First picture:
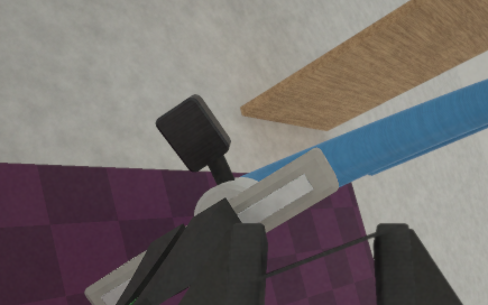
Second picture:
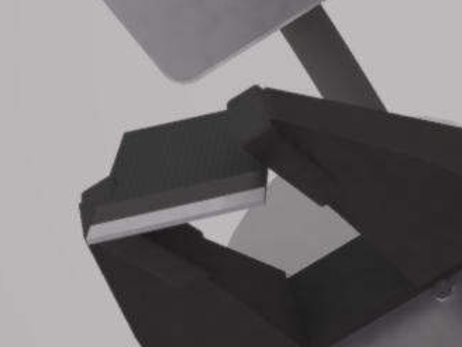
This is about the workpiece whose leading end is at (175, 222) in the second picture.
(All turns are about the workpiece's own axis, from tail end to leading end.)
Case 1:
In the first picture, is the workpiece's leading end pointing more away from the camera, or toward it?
Away

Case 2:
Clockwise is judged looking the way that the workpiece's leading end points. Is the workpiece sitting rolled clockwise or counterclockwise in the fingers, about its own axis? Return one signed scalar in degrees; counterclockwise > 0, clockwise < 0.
20.8

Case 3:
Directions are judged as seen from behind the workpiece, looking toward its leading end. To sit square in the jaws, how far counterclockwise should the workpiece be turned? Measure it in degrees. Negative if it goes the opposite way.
-20.8

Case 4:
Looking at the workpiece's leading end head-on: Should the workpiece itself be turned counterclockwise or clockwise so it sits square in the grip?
Counterclockwise

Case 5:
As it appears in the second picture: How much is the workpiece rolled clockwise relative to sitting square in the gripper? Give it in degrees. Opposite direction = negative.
20.8
